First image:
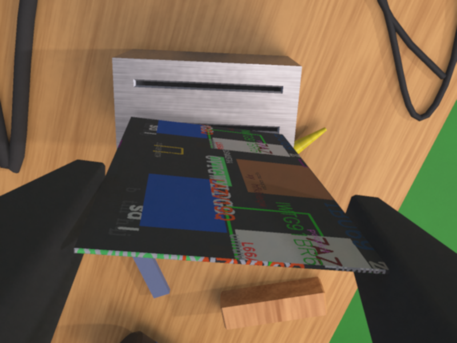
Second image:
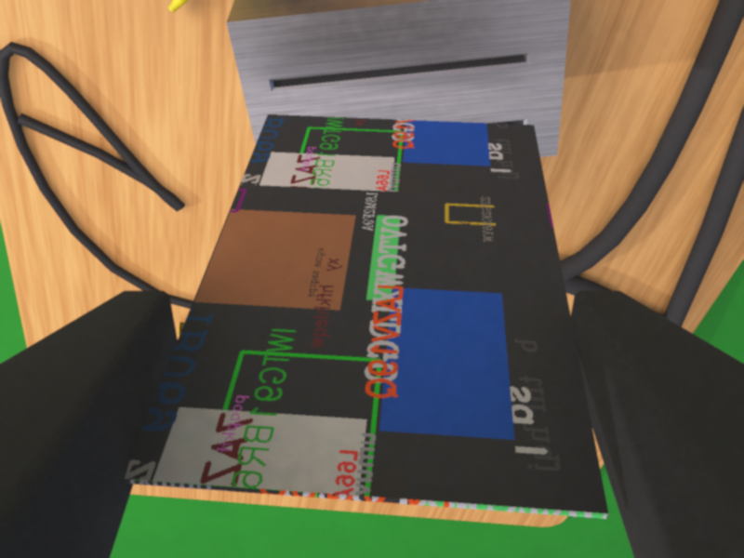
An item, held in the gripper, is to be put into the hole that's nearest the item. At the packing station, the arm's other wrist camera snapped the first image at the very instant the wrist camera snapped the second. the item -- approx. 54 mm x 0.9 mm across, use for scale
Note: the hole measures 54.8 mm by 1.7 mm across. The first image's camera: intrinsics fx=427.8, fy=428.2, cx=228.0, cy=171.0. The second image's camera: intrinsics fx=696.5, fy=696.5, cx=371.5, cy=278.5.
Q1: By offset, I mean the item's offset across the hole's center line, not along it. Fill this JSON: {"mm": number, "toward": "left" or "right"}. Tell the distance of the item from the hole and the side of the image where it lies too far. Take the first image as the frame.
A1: {"mm": 1.0, "toward": "right"}
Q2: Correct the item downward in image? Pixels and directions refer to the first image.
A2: Yes
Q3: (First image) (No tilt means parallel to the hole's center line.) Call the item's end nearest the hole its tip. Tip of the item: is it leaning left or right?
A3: Left.
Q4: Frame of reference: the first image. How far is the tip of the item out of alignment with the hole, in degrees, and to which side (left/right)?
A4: 6 degrees, left
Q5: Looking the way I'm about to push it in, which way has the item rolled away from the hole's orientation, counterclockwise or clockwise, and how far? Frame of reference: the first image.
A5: Clockwise, 6°.
